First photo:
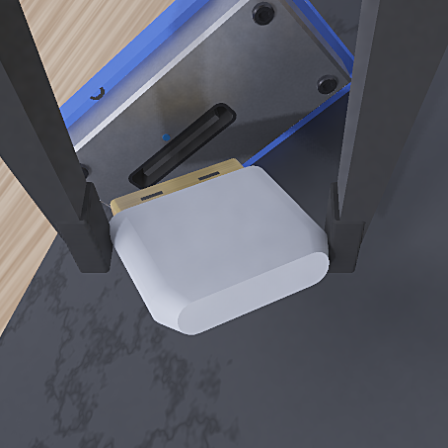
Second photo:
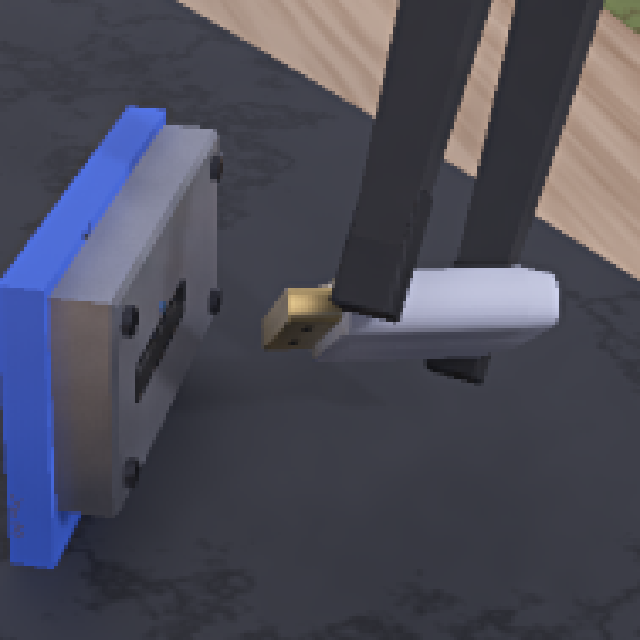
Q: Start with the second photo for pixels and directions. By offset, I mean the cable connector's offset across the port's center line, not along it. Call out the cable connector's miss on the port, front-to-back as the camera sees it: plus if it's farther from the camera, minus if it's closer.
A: -3 mm
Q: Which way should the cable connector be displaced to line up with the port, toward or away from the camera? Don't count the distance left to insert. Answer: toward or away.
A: away
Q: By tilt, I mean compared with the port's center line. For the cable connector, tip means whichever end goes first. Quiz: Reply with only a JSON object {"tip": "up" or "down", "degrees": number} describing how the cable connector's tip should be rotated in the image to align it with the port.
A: {"tip": "up", "degrees": 8}
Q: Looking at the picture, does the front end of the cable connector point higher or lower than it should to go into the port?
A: lower
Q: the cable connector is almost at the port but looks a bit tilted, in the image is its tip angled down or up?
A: its tip is angled down.
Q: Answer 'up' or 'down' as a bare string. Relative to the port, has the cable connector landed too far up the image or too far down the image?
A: up
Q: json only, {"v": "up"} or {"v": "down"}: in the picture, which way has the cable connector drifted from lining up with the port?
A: {"v": "up"}
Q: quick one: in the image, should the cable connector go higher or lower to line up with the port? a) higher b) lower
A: b
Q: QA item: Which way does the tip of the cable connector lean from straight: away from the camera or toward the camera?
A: The tip leans 16° toward the camera.
